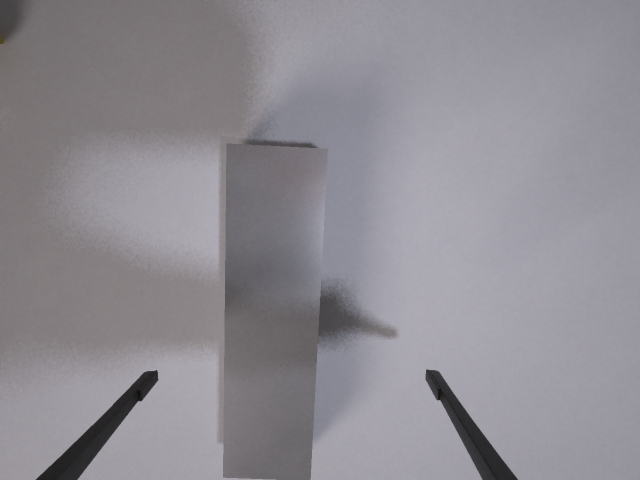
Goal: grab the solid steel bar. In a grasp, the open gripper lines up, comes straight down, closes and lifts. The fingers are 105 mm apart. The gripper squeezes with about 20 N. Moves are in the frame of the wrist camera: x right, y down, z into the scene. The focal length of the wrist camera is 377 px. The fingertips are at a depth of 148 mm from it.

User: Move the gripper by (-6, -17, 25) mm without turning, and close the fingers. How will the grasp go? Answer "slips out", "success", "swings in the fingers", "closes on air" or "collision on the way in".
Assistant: success
